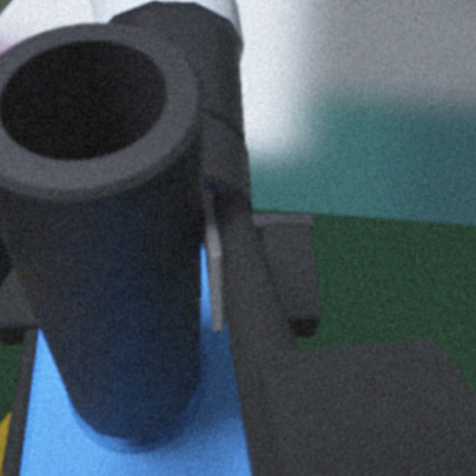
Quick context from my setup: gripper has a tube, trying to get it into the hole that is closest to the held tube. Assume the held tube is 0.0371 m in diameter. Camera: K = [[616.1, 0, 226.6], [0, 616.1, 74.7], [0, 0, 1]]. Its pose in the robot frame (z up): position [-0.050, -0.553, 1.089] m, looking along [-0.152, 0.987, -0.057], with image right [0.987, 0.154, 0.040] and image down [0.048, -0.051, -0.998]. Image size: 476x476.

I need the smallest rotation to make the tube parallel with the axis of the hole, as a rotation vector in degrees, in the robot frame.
[10, 2, 0]

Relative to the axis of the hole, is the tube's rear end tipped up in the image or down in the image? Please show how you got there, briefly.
Tip at (133, 364)
50 mm back along its center line: (117, 277)
If it were straight, that would be at (111, 319)
The difference has a component of 43.5 px up in the image
At about 4.79 px/mm, that's 43.5 / 4.79 = 9.1 mm
Its rear end leans asin(9.1 / 50) = 10° that way, so its tip points down in the image
So: Up

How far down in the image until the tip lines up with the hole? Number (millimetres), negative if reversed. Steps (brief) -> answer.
Tip at (133, 364), hole at (137, 371)
Gap along the axis ≈ 12.8 mm
Pushed straight in, it lands at (137, 372)
Its miss has a component of 0.7 px down in the image
Scale that way ≈ 3.73 px/mm
Offset = 0.7 / 3.73 = 0.2 mm
So: -0.2

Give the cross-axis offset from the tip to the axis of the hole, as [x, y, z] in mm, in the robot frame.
[0.0, 0.1, 0.1]

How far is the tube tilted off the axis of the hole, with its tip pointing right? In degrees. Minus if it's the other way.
0
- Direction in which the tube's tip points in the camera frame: [-0.04, 0.71, 0.70]
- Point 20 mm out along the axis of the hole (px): (131, 358)
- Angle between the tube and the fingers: 52°
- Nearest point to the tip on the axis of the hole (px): (133, 363)
